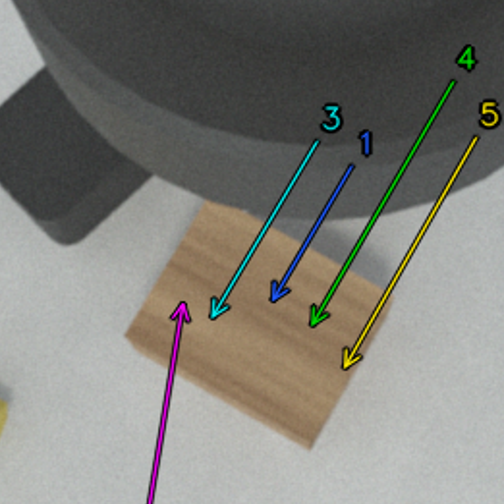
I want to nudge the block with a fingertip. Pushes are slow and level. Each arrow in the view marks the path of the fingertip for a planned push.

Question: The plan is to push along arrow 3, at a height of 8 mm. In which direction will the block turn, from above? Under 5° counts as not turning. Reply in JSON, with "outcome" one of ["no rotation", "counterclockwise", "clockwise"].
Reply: {"outcome": "counterclockwise"}
